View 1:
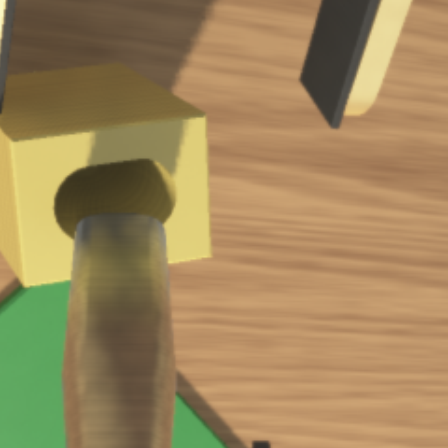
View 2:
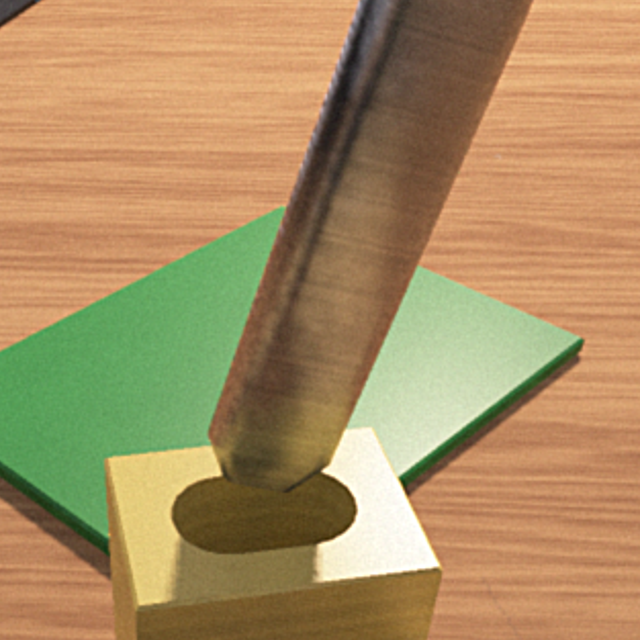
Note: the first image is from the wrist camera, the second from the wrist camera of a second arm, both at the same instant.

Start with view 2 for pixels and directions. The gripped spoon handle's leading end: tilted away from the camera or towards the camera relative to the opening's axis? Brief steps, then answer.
If it were straight, the gripped spoon handle would be seen about 50° from end-on
It's seen about 59° from end-on
Its back end leans 59 - 50 = 9° away from the camera, so its leading end points towards the camera
Answer: Towards
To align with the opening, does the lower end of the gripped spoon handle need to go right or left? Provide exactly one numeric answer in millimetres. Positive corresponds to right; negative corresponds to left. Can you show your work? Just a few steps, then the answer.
Leading end at (257, 478), opening at (264, 509)
Gap along the axis ≈ 1.3 mm
Pushed straight in, it lands at (256, 488)
Its miss has a component of 9.2 px left
Scale that way ≈ 9.89 px/mm
Offset = 9.2 / 9.89 = 0.9 mm
Answer: 0.9
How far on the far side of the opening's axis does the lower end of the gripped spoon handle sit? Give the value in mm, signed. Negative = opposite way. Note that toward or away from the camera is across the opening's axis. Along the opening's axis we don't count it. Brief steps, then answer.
View 2: leading end at (257, 478), opening at (264, 509)
View 1: leading end at (120, 224), opening at (116, 201)
Let g be the gap along the axis, d the offset away from view 2's camera, and s the offset to the right in view 2
s ≈ -0.9 mm
In view 2 it looks 3.1 mm out along the axis: 0.74 g + 0.67 d = 3.1
In view 1 it looks 2.1 mm across the axis (down is positive): 0.83 d + 0.55 s = 2.1
Solving: g = 1.4 mm, d = 3.1 mm
Answer: 3.1
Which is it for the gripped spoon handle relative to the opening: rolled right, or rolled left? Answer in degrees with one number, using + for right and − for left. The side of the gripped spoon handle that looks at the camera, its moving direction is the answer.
-3
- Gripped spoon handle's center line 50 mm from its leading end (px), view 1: (119, 393)
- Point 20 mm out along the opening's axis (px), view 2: (276, 339)
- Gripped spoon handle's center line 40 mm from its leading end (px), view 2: (415, 77)
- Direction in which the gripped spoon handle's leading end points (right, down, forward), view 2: [-0.27, 0.76, 0.59]
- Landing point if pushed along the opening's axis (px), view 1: (117, 221)
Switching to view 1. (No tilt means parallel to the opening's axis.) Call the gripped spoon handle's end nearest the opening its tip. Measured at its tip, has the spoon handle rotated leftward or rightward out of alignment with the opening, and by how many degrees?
Rightward, 17°
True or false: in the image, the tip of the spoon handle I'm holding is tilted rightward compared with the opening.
True
